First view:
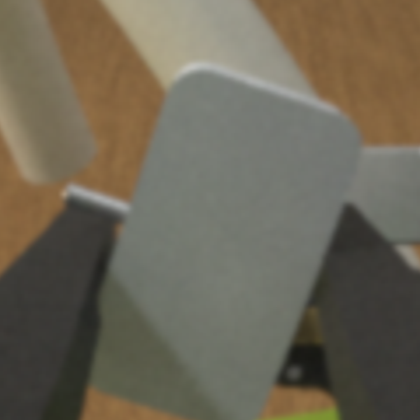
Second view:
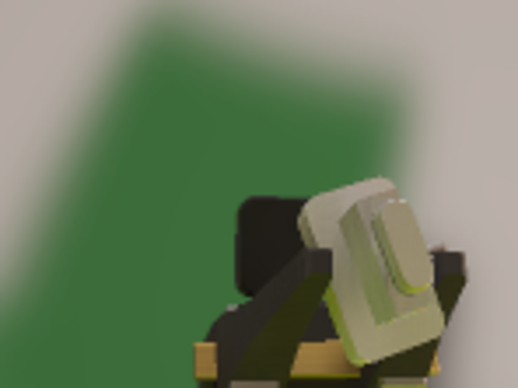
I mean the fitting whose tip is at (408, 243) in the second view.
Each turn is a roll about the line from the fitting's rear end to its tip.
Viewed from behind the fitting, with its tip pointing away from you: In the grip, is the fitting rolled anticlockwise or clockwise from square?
clockwise
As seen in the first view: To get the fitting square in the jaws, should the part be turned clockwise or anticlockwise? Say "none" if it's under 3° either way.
anticlockwise
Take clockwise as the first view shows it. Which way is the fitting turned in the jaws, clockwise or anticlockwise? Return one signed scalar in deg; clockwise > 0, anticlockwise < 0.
19
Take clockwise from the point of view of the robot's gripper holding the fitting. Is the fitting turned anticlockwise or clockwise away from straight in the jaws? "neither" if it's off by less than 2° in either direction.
clockwise
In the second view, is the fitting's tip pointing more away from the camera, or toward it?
toward
